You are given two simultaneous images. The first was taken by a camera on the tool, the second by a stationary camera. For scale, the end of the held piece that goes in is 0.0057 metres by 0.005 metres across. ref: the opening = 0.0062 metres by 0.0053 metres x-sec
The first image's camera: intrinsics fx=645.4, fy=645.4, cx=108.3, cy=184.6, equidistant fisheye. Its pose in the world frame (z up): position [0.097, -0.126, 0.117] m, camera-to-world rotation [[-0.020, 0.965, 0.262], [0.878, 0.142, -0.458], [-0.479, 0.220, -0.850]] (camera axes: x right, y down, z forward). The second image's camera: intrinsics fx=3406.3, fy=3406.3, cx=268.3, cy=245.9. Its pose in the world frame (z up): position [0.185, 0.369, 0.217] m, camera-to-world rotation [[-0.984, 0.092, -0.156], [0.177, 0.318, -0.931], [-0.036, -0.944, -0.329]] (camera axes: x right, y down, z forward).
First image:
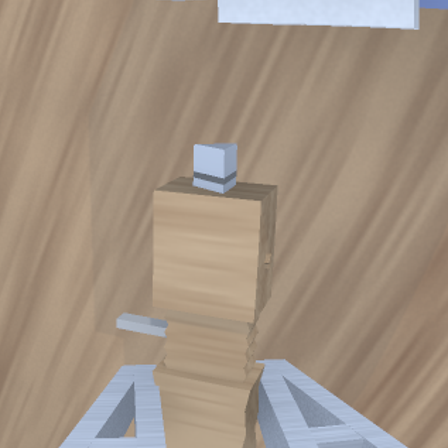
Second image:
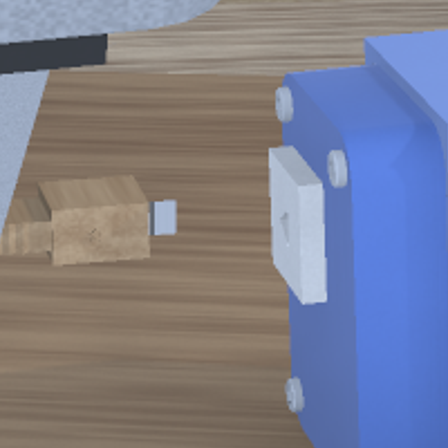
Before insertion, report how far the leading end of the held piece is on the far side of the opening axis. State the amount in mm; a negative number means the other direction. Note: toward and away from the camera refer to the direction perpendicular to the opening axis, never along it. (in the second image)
13

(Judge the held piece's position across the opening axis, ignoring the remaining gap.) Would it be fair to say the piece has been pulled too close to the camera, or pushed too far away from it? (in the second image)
pushed

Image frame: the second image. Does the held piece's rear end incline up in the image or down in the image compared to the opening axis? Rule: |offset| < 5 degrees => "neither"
neither

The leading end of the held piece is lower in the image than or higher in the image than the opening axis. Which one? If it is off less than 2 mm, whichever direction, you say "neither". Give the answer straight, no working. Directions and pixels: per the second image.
Higher
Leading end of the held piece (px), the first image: (218, 145)
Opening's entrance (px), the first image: (328, 25)
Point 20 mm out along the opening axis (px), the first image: (323, 193)
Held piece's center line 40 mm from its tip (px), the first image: (206, 418)
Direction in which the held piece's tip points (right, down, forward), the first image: [-0.01, -0.98, -0.22]
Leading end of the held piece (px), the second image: (174, 213)
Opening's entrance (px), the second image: (285, 225)
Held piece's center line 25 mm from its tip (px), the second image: (21, 225)
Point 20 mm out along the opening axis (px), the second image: (162, 238)
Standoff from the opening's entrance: 15 mm
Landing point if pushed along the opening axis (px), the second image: (266, 203)
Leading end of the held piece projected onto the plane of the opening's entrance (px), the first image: (218, 23)

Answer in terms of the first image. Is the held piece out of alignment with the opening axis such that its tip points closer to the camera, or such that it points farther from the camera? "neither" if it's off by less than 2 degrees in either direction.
neither
